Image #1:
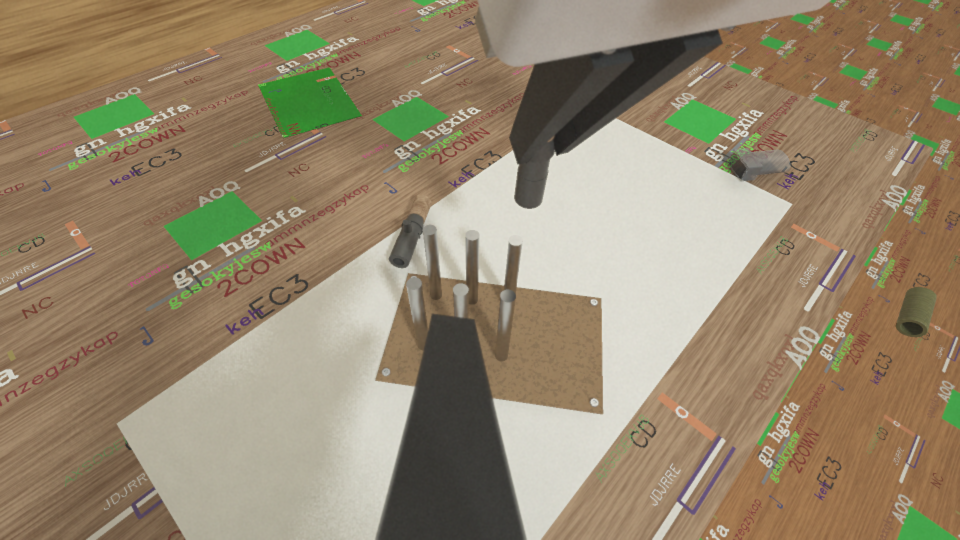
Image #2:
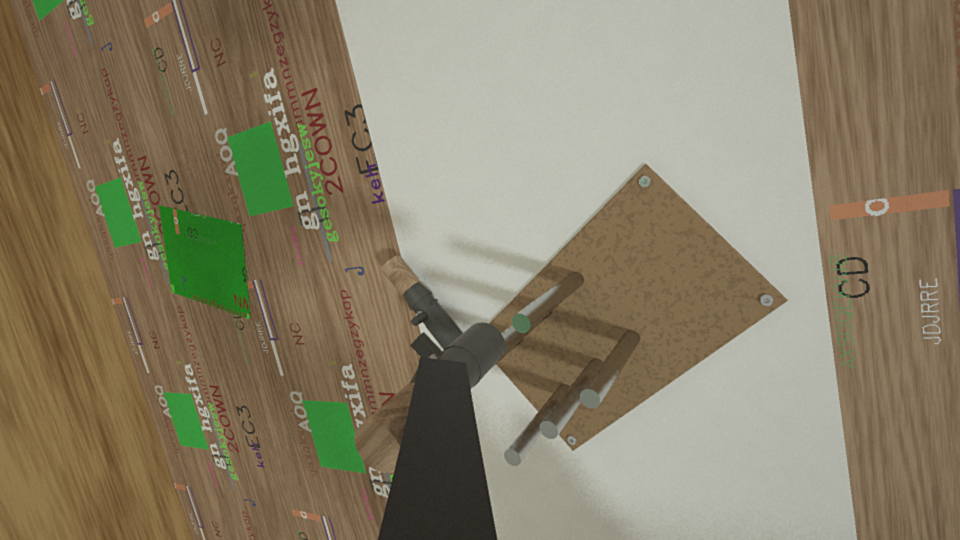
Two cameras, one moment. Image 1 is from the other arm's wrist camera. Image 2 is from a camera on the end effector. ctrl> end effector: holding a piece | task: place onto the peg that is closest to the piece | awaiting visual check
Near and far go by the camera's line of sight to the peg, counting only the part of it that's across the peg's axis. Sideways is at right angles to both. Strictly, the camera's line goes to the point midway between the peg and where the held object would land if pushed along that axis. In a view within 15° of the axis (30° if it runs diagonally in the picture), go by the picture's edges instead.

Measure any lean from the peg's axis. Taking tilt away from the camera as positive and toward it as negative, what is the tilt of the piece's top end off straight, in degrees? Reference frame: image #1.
-4°

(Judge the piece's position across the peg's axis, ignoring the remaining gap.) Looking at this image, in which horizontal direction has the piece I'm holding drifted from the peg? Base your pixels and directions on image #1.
To the right.

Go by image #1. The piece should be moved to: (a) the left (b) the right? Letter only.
a

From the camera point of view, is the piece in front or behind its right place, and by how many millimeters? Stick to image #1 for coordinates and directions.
Behind, 2 mm

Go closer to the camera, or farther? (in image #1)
Closer.

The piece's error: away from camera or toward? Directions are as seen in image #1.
Away from the camera.
